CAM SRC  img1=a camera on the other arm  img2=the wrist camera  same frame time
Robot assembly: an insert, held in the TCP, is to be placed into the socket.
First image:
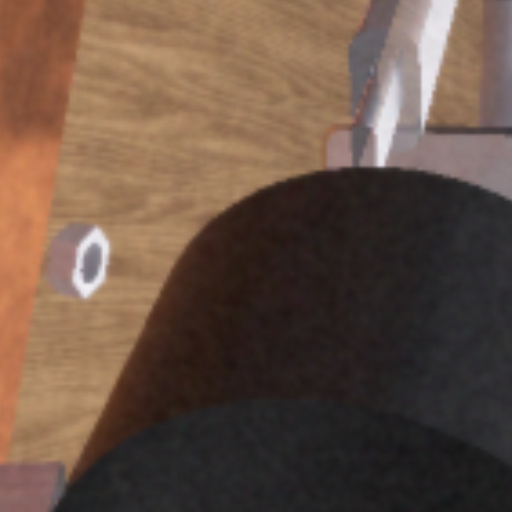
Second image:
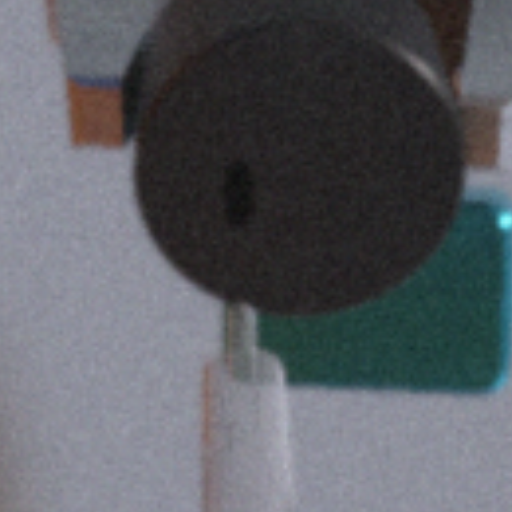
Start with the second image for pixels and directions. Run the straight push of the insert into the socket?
Yes. It's lined up and straight, so slide it straight in.
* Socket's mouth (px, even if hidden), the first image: [304, 357]
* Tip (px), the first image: [363, 158]
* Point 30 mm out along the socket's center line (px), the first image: [370, 147]
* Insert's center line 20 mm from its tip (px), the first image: [396, 57]
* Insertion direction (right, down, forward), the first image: [-0.19, 0.34, -0.92]
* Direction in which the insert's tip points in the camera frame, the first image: [-0.19, 0.34, -0.92]
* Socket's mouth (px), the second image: [238, 193]
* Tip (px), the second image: [241, 334]
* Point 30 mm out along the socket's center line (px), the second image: [244, 346]
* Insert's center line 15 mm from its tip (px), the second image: [244, 429]
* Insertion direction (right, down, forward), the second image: [0.02, -0.48, 0.88]
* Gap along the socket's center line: 28 mm
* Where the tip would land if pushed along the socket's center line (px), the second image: [236, 194]
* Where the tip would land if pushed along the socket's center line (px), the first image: [300, 354]
